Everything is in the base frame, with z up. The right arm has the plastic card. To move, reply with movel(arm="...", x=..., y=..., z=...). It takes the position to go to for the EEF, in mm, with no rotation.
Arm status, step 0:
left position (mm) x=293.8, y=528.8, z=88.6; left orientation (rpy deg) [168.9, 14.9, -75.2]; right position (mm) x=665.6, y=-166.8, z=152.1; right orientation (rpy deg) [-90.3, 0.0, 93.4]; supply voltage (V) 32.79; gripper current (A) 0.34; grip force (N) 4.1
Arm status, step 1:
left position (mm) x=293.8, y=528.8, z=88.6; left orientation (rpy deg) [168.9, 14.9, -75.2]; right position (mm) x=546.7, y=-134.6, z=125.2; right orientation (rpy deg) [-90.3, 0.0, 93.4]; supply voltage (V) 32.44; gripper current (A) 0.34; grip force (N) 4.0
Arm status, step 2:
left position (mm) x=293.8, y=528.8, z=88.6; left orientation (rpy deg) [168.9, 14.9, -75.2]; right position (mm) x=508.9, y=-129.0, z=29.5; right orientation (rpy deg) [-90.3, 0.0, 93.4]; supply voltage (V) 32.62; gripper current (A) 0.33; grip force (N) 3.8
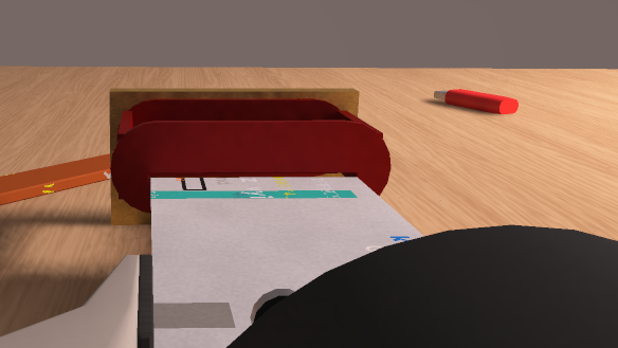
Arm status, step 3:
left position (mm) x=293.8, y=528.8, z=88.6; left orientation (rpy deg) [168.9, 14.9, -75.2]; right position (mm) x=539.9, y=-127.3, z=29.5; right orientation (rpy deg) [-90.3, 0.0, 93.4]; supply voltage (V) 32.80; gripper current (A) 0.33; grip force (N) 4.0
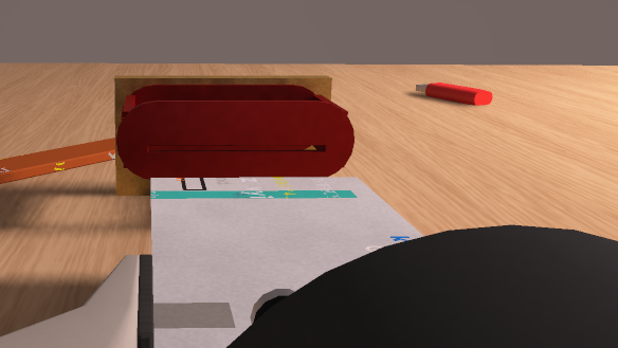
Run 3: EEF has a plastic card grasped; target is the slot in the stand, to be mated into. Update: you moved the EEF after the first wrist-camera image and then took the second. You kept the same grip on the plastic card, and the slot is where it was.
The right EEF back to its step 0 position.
movel(arm="right", x=665.6, y=-166.8, z=152.1)
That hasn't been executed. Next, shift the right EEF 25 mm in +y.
movel(arm="right", x=539.9, y=-102.3, z=29.5)
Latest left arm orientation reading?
[168.9, 14.9, -75.2]
